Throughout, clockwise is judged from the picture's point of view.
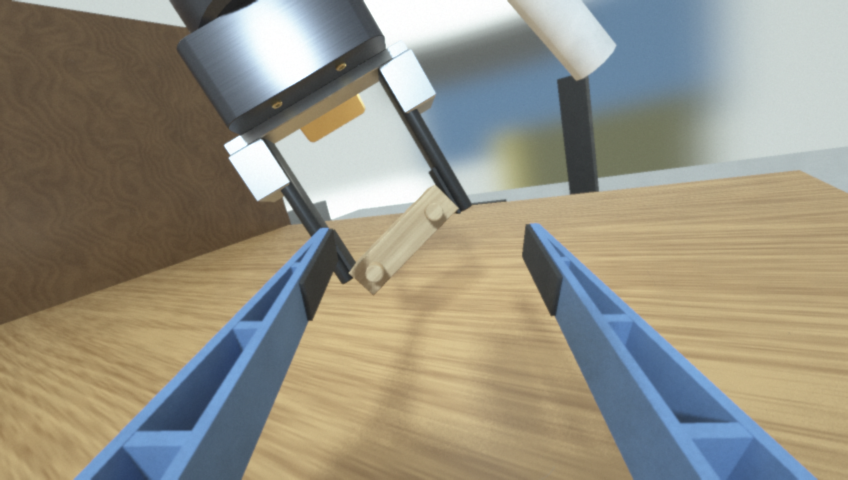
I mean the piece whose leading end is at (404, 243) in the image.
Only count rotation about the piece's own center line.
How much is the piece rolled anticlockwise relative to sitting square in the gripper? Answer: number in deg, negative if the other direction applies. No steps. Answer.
14.4
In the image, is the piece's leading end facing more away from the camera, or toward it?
Toward
